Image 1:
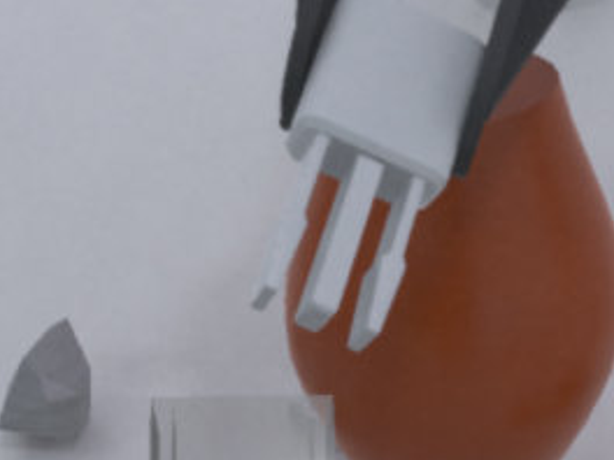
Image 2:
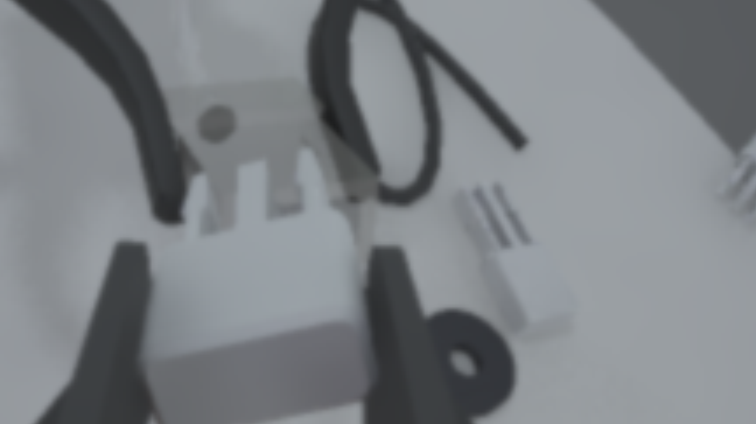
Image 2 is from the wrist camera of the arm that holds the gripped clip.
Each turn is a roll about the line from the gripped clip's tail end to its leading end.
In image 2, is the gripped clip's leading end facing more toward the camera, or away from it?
Away
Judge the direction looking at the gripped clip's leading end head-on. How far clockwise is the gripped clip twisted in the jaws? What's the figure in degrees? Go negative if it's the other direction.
15
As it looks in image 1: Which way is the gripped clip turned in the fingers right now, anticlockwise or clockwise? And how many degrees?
15° clockwise
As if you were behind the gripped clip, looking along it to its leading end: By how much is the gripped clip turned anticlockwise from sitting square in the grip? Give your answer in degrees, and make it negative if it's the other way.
15
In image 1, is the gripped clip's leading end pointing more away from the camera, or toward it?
Toward
